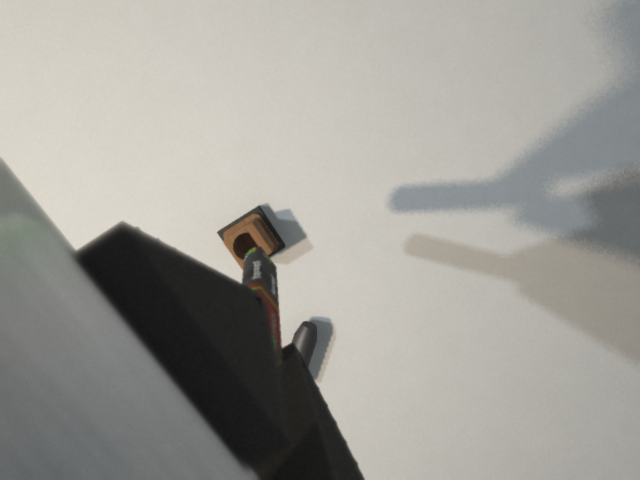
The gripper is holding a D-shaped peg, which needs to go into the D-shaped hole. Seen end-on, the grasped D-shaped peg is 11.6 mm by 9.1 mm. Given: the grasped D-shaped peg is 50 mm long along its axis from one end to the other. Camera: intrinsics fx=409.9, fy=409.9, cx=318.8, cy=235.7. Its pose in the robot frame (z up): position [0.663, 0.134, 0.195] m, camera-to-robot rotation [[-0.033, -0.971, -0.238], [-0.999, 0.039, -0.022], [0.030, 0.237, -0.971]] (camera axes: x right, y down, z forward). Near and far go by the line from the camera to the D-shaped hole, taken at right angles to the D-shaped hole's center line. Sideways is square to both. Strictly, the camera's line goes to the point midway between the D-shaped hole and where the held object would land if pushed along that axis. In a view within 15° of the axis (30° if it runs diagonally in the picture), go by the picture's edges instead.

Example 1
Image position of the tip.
(260, 261)
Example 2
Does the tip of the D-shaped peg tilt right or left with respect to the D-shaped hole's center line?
left
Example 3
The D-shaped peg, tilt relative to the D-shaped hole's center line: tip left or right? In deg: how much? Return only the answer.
9° left
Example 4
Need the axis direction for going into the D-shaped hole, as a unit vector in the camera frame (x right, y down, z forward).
[-0.03, -0.24, 0.97]
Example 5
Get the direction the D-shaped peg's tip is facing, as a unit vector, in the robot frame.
[0.16, 0.09, -0.98]
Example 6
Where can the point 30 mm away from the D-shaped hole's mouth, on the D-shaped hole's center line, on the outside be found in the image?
(236, 267)
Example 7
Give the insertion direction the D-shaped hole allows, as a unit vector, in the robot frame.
[0.00, 0.00, -1.00]
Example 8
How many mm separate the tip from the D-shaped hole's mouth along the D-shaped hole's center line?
42.3 mm
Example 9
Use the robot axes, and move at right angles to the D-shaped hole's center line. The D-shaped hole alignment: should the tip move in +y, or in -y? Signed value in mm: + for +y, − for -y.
10.8
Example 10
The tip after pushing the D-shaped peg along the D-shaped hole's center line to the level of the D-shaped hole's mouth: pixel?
(271, 233)
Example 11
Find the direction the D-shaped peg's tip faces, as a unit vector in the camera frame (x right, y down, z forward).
[-0.13, -0.39, 0.91]
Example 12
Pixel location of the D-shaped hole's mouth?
(247, 246)
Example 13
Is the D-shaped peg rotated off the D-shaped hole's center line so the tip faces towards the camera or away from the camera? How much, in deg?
6° towards
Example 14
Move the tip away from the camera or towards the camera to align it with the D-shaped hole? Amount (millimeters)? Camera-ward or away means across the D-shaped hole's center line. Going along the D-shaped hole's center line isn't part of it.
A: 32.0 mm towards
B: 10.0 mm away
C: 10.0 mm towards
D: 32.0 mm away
B
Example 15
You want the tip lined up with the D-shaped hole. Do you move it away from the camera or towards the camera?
away
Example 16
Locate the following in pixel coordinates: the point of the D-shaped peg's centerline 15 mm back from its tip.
(260, 283)
